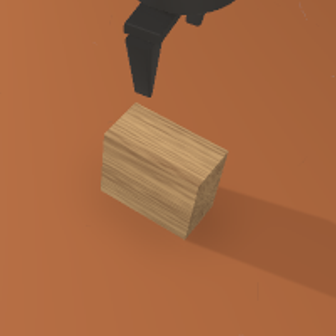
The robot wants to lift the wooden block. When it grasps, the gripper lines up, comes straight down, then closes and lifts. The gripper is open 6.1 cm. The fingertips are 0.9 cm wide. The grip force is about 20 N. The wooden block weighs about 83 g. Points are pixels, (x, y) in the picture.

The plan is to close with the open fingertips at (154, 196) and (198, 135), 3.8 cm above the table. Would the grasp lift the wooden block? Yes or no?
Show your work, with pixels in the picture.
Way in: clear.
The fingers overlap it by 1.8 cm from their tips.
Width at the pads: 3.5 cm
Once gripped, the pads press on it head-on.
Weight: about 83 g
Center of mass: (160, 171), 0.9 cm horizontally from the middle of where it's gripped
The pads can hold that.
Answer: Yes
